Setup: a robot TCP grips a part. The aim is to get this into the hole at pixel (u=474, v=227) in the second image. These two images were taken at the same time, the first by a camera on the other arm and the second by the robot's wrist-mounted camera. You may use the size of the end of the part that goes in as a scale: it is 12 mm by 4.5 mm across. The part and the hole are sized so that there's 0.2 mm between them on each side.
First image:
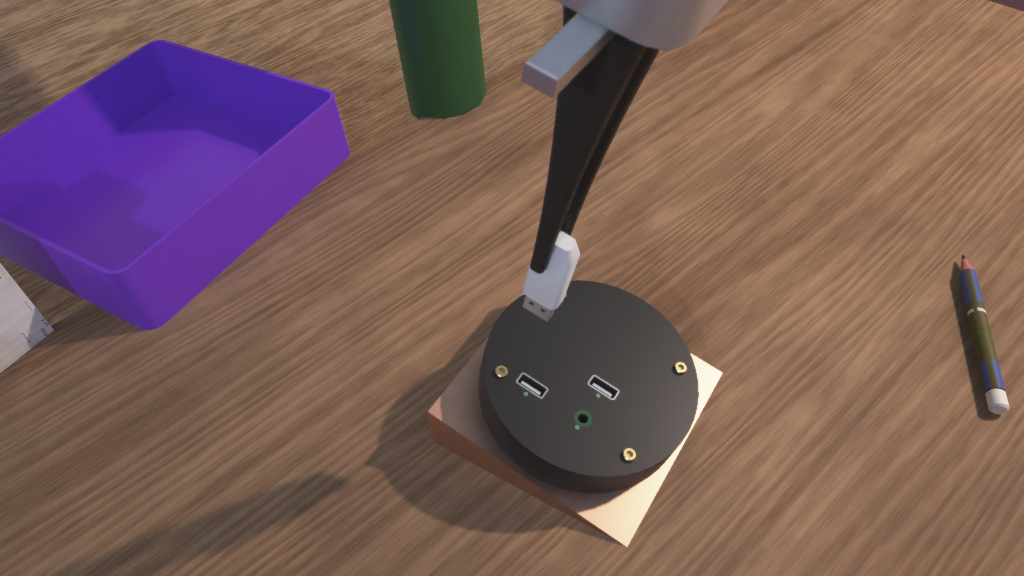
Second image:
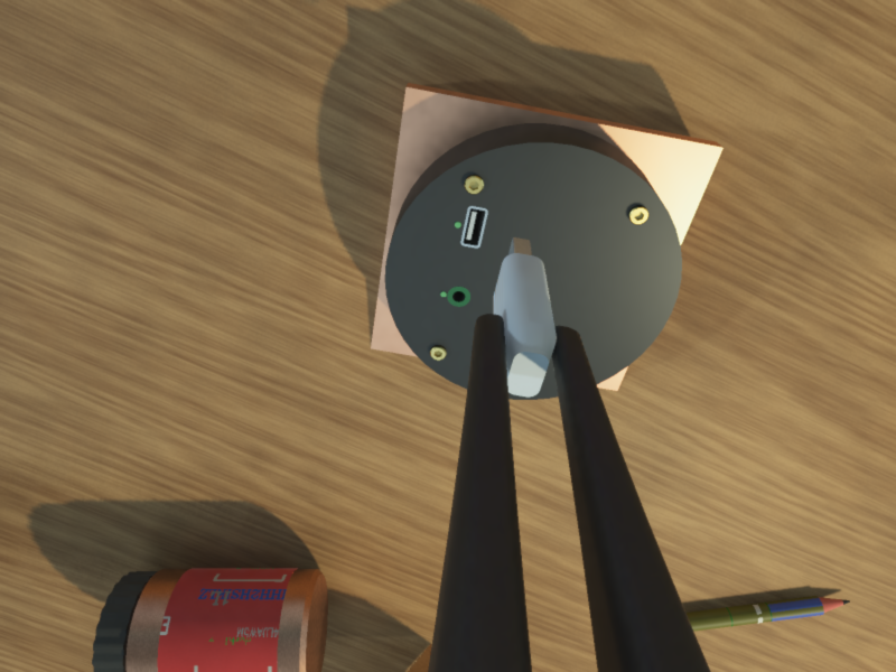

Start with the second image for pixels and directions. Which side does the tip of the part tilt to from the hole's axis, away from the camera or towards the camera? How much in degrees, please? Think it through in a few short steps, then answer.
If it were straight, the part would be seen about 28° from end-on
It's seen about 28° from end-on
Its rear end leans 28 - 28 = 0°
=> 0°

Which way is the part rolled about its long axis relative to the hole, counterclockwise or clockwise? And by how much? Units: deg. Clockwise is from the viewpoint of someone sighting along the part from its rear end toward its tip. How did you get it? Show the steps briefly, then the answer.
Across its tip, its midline runs from (507, 257) to (524, 260)
Matched to the hole, that would run from (507, 257) to (524, 260)
So it's rolled about 0°
=> 0°

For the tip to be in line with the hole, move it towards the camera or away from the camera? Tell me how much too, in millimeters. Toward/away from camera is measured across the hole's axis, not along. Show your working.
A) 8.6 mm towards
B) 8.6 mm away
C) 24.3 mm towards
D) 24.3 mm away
The second image: tip at (515, 259), hole at (474, 227)
The first image: tip at (537, 310), hole at (532, 385)
Let g be the gap along the axis, d the offset away from the second image's camera, and s the offset to the right in the second image
s ≈ 11.4 mm
In the second image it looks 7.9 mm out along the axis: 0.42 g + 0.91 d - 0.06 s = 7.9
In the first image it looks 28.6 mm out along the axis: 0.48 g + 0.02 d + 0.88 s = 28.6
Solving: g = 39.0 mm, d = -8.6 mm
=> B

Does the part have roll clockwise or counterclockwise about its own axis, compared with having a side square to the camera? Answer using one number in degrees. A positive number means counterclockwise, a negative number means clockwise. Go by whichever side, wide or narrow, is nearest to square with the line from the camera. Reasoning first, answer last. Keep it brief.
Across its tip, its midline runs from (507, 257) to (524, 260)
Square to the camera, that would run from (507, 260) to (524, 258)
So it's rolled about 18° clockwise
=> -18
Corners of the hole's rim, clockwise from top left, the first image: (523, 373), (547, 389), (541, 397), (517, 381)
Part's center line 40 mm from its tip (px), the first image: (556, 251)
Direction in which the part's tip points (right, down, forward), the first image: [-0.15, 0.55, 0.82]
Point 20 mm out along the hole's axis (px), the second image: (473, 256)
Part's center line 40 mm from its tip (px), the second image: (524, 351)
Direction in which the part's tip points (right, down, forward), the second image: [0.06, -0.55, 0.83]
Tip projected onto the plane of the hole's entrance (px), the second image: (509, 200)
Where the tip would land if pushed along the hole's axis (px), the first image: (522, 357)

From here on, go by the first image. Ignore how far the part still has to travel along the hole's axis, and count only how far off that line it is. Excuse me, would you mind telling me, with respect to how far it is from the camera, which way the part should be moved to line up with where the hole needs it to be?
Nearer the camera

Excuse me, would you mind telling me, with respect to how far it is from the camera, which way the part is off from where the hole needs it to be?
Too far from the camera
